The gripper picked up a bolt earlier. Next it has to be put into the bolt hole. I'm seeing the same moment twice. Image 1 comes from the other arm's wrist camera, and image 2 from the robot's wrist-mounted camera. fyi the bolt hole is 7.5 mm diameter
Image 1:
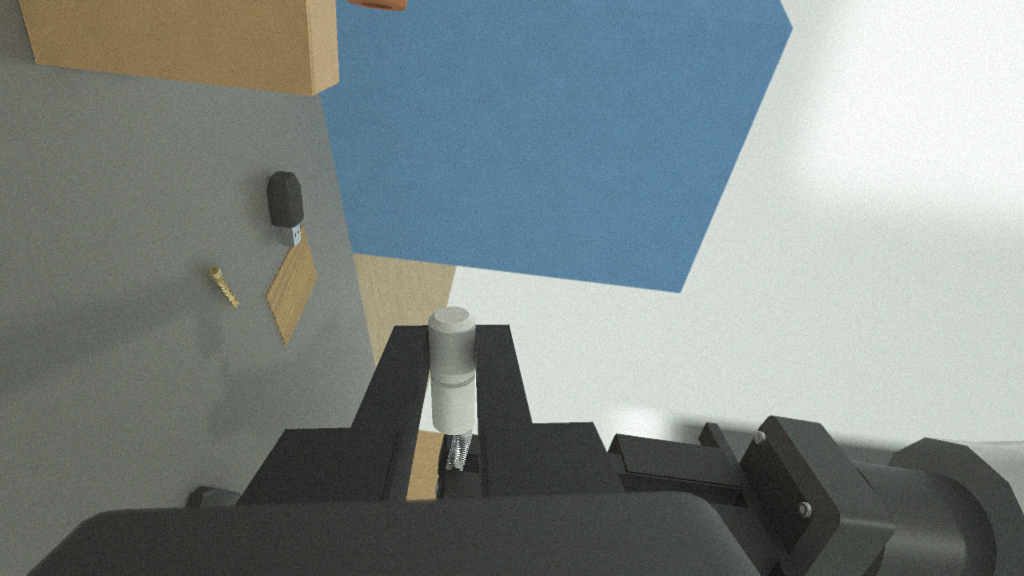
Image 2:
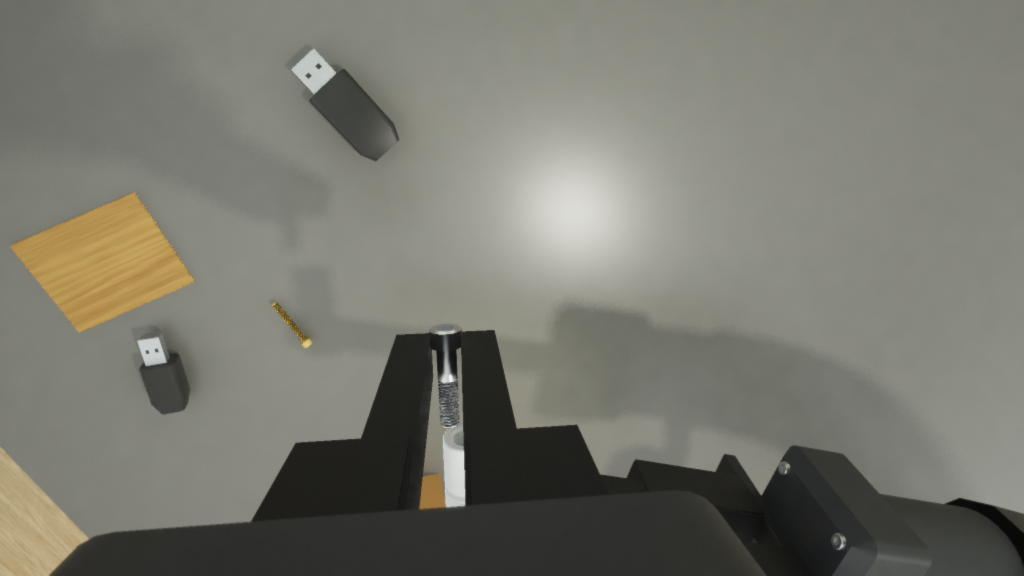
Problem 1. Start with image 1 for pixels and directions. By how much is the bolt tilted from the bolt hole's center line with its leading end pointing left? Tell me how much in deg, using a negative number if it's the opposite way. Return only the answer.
-12

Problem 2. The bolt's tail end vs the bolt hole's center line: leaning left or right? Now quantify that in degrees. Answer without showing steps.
12° left

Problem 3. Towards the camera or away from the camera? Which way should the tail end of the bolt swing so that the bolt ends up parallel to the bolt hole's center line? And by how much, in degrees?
1° towards

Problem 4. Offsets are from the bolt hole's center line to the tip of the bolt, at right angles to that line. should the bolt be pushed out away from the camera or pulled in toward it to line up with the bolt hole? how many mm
pulled in toward the camera, 4.2 mm

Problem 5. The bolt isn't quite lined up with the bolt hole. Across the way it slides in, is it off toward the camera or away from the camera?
away
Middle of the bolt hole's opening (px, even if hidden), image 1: (454, 421)
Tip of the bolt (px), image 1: (464, 429)
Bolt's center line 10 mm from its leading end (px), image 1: (458, 452)
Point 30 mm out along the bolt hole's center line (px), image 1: (455, 491)
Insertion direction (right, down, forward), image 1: [0.03, -0.89, -0.46]
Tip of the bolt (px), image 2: (450, 423)
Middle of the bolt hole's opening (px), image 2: (465, 436)
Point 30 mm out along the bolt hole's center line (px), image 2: (462, 350)
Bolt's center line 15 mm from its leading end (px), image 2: (447, 375)
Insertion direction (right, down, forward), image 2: [-0.01, 0.91, 0.41]
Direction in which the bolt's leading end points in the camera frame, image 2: [0.02, 0.98, 0.21]
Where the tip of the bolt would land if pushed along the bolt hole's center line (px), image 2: (450, 443)
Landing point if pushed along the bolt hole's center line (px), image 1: (464, 412)

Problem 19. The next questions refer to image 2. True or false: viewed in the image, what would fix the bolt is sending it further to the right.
True
